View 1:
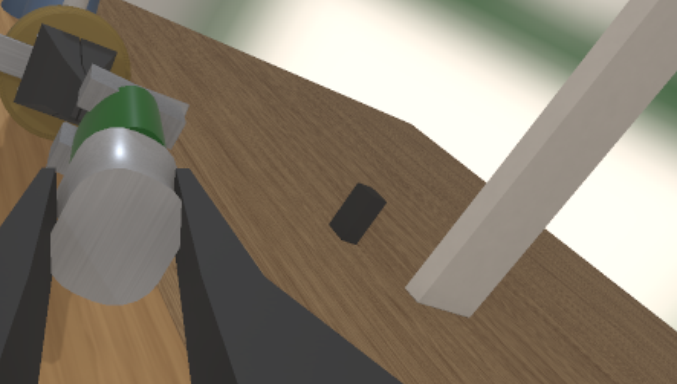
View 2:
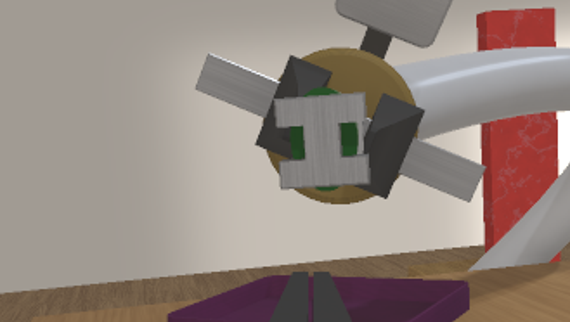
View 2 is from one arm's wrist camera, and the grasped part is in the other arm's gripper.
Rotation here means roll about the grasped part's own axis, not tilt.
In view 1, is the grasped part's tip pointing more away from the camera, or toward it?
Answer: Away
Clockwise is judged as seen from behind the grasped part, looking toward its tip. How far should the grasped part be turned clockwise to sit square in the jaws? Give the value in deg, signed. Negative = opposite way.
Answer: -26.2
